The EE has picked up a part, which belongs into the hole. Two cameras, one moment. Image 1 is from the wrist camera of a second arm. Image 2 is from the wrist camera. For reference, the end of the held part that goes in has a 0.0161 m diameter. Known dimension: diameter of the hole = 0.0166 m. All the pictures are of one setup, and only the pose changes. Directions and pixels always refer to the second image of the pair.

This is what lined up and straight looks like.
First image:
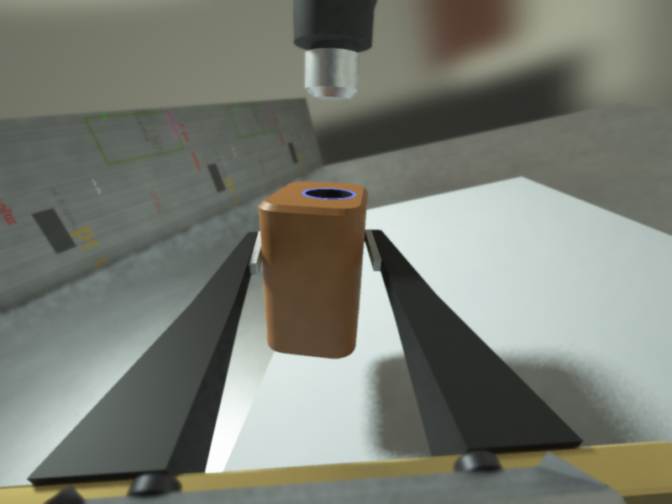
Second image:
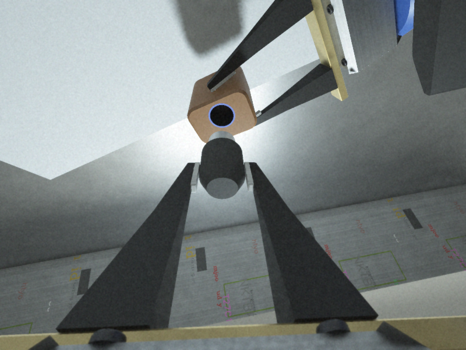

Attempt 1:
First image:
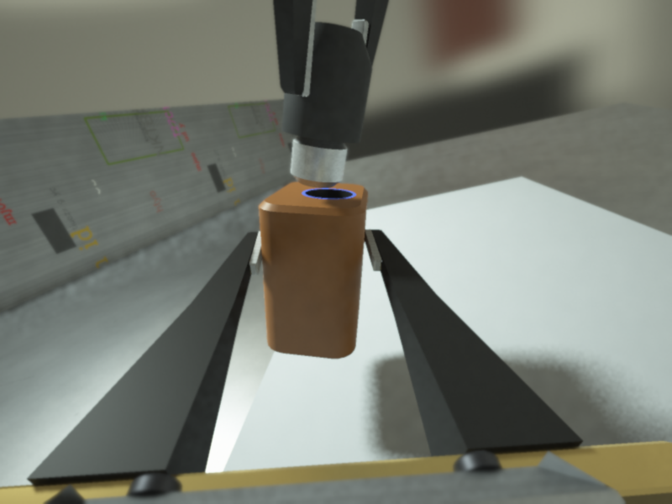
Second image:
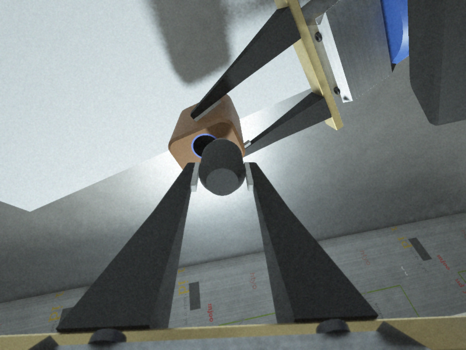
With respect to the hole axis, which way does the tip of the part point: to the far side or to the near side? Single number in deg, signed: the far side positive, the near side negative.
+7

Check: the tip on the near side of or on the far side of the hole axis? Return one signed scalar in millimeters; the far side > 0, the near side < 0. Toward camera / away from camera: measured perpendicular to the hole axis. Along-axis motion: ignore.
-2

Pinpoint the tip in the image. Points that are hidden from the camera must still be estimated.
(222, 148)

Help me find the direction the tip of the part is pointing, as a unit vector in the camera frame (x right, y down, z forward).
[-0.05, -0.50, 0.87]

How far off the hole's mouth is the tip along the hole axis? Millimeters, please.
5 mm
